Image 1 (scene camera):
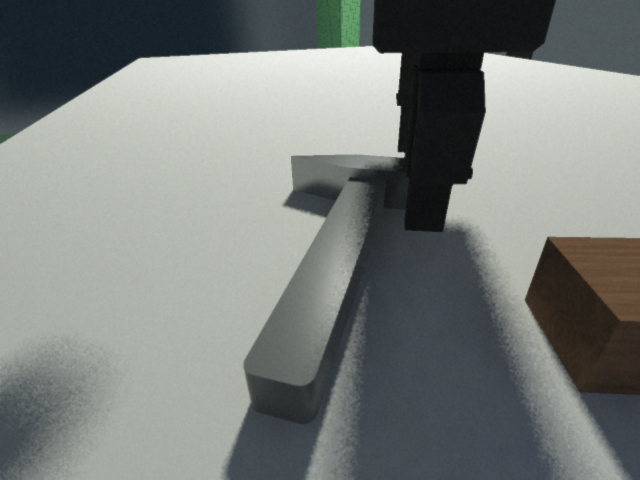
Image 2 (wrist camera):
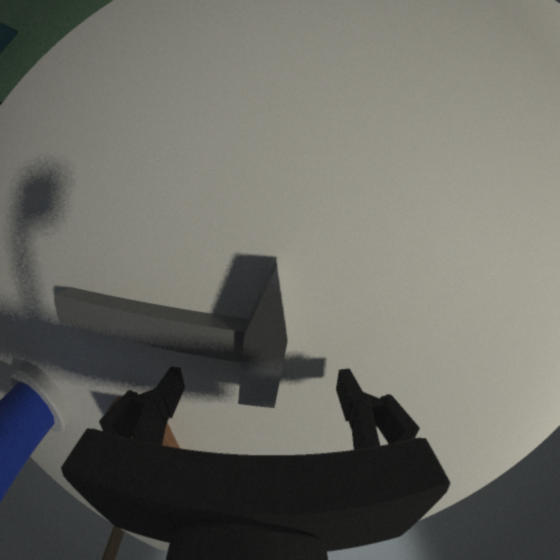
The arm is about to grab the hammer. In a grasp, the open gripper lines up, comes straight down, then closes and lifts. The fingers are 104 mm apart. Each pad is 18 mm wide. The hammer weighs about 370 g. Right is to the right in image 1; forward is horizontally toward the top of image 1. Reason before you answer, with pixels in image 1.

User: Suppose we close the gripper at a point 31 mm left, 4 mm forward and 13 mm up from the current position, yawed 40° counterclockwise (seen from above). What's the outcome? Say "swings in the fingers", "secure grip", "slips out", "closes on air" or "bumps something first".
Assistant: Open fingertips: [319, 138] and [427, 189]
Their height above the table: 27 mm
Way in: clear.
Between the pads: nothing. They close 3 mm short of it.
Answer: closes on air
